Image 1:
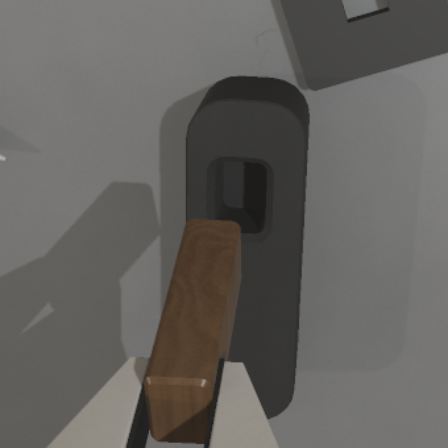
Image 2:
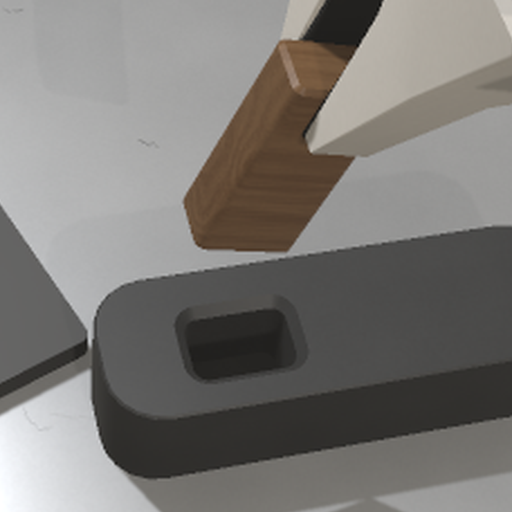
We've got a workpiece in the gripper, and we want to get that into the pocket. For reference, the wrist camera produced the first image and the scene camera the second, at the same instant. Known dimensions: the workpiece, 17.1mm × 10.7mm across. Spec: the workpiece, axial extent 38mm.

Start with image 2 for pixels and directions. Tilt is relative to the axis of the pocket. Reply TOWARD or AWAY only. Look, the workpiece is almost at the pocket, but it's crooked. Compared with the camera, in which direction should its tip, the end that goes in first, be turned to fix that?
AWAY
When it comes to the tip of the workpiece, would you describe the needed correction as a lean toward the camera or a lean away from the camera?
Away
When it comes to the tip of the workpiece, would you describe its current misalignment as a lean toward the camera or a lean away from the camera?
Toward
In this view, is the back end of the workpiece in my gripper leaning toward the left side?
No
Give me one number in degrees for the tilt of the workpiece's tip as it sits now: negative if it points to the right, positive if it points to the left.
+17°
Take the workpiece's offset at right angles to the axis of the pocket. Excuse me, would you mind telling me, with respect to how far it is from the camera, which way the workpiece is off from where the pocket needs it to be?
Too near the camera
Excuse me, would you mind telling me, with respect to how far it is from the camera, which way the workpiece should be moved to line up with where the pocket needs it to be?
Farther from the camera
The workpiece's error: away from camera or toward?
Toward the camera.
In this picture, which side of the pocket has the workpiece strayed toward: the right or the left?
It has strayed toward the left.
